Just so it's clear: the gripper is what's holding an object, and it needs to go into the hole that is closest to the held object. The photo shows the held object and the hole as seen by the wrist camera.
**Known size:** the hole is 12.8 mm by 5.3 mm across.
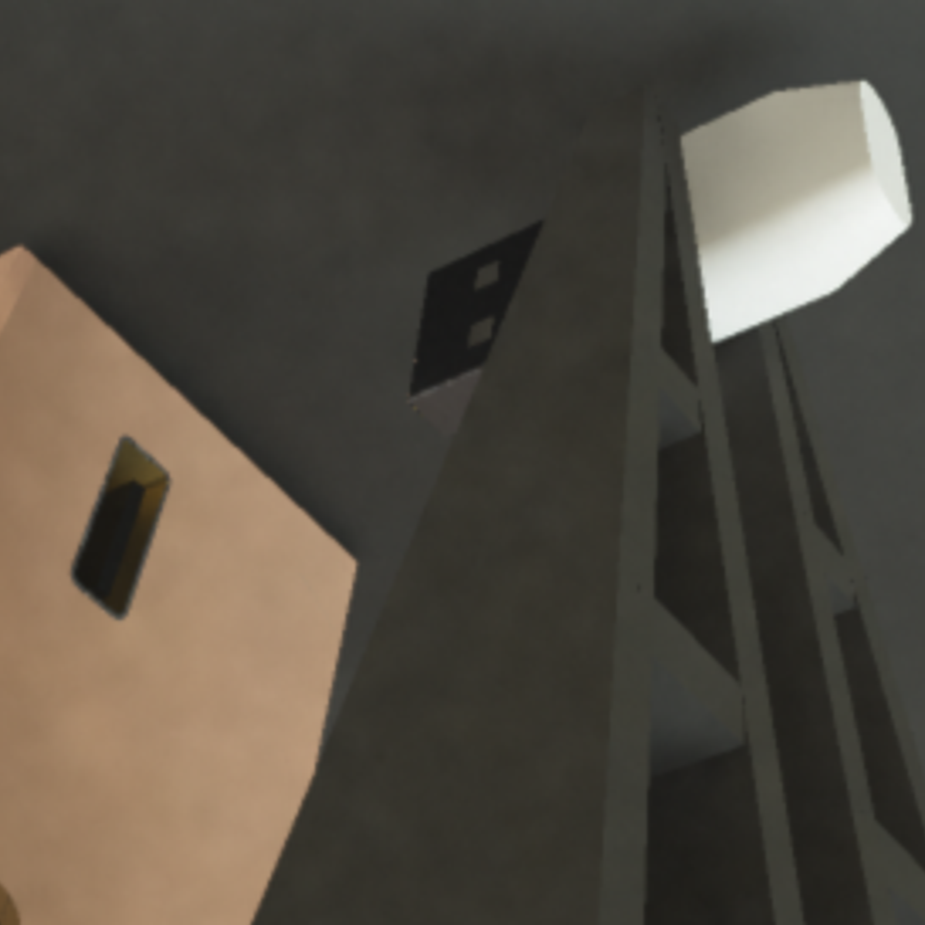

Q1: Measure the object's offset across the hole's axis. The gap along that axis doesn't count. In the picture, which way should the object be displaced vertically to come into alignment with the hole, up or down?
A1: Down

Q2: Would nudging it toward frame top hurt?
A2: Yes

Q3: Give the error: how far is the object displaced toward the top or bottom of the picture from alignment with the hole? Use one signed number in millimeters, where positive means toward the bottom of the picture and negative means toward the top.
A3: -2.0 mm
